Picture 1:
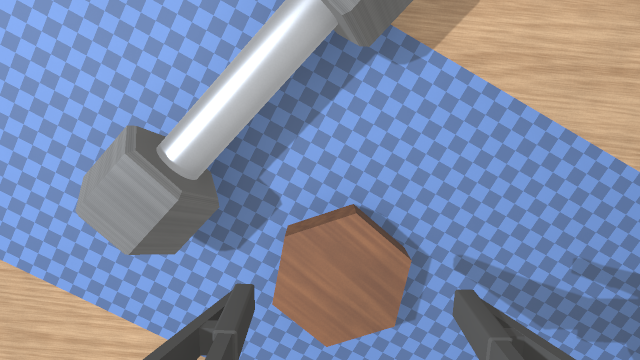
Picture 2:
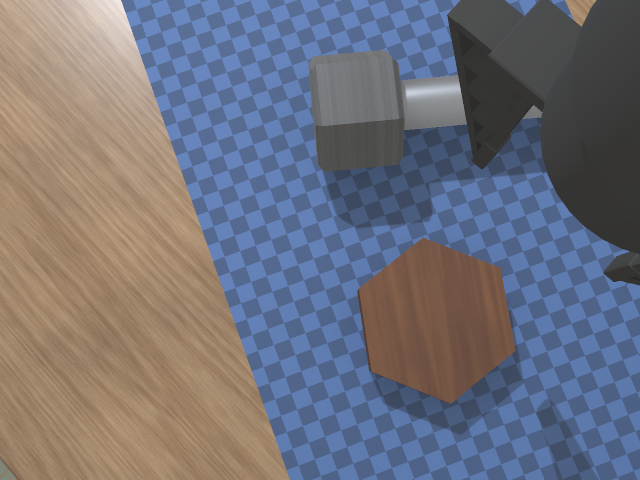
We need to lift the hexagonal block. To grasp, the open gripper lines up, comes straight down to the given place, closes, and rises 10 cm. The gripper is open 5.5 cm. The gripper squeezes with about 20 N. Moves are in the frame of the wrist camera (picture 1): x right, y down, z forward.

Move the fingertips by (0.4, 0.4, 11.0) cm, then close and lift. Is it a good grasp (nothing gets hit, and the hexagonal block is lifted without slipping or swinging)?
No

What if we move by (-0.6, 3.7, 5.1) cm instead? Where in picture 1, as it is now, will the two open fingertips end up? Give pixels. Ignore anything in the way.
(260, 350) and (395, 353)

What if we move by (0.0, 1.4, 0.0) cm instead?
(253, 347) and (451, 352)

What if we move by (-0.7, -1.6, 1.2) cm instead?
(239, 232) and (417, 237)

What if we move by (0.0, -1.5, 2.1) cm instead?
(265, 233) and (431, 237)

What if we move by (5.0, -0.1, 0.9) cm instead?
(425, 284) and (608, 289)

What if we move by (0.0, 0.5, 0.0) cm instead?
(255, 315) and (453, 320)
